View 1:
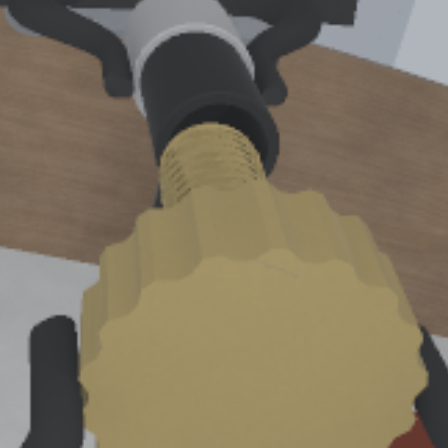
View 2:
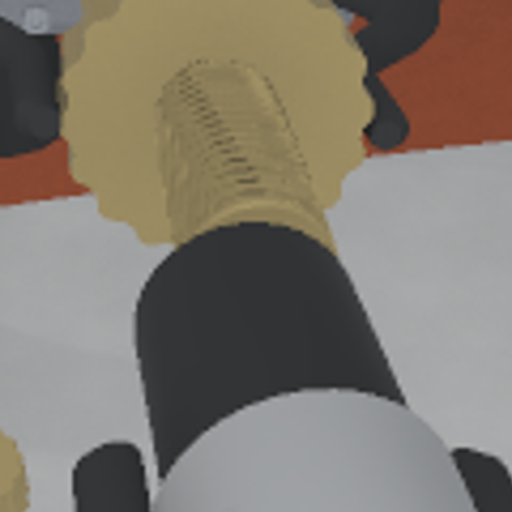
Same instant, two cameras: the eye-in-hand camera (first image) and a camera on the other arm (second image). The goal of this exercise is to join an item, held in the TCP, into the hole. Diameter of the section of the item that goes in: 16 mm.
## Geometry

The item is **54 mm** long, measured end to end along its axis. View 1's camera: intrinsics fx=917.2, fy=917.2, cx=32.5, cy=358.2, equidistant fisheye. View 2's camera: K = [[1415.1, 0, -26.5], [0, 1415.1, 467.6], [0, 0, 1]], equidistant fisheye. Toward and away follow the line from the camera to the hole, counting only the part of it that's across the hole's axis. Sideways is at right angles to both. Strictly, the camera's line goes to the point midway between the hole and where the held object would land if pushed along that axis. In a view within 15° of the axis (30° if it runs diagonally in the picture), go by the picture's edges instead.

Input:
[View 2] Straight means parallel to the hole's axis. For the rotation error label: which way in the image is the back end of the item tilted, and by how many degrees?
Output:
Right, 2°
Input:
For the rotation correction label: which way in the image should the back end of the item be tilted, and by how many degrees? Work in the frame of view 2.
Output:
Left, 2°
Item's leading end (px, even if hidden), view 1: [209, 166]
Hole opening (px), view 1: [218, 150]
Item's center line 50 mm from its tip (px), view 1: [251, 378]
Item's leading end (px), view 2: [261, 274]
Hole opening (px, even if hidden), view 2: [245, 321]
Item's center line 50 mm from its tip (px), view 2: [209, 87]
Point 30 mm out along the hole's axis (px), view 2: [200, 182]
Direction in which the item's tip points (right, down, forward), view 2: [-0.04, 0.59, -0.80]
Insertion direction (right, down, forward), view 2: [0.00, 0.59, -0.81]
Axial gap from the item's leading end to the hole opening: 7.6 mm
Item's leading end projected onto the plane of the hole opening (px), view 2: [275, 314]
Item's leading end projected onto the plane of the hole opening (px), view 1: [202, 145]
